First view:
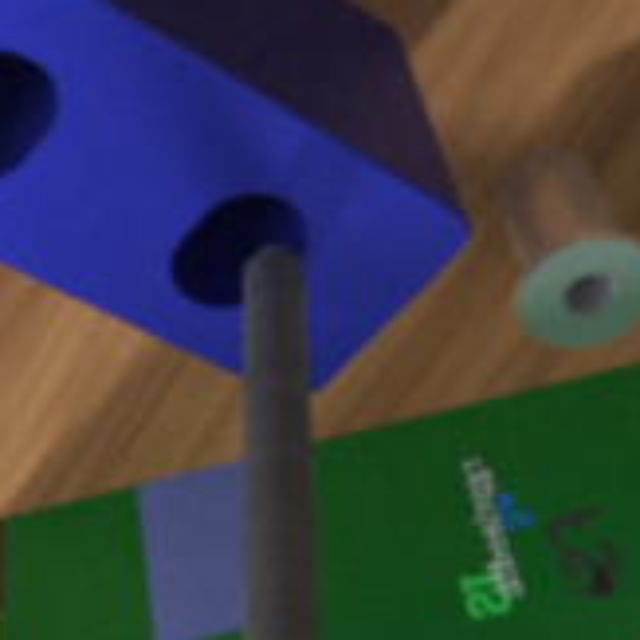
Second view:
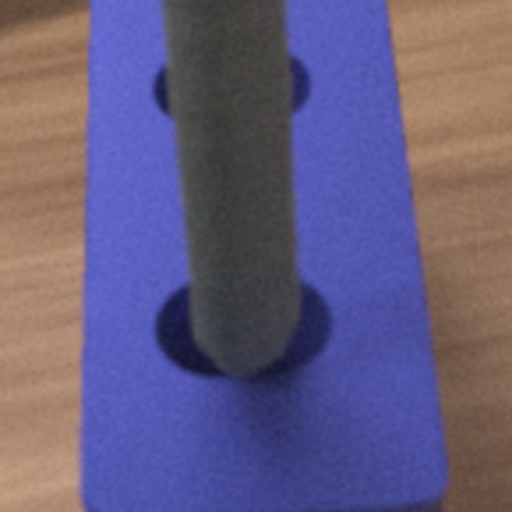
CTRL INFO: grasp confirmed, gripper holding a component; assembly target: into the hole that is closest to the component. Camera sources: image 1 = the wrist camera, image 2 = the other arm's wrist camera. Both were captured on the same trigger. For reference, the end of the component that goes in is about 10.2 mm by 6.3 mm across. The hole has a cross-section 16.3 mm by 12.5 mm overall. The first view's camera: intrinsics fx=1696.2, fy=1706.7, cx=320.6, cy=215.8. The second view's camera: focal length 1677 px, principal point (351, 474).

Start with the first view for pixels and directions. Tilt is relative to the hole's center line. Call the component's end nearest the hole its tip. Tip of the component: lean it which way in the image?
Left

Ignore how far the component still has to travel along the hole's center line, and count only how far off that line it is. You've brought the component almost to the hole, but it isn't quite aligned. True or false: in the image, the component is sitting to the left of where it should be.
False

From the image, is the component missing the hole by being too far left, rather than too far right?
No

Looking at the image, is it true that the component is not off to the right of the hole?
No

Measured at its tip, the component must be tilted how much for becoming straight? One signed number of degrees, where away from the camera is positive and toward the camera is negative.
-6.9°

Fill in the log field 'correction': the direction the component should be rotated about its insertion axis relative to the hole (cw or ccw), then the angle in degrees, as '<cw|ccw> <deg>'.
cw 37.0

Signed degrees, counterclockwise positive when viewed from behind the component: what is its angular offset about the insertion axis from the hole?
+37.0

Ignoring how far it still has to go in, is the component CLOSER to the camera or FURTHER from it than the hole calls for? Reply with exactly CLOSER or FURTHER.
FURTHER

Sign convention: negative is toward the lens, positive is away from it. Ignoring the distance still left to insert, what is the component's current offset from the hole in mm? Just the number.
3
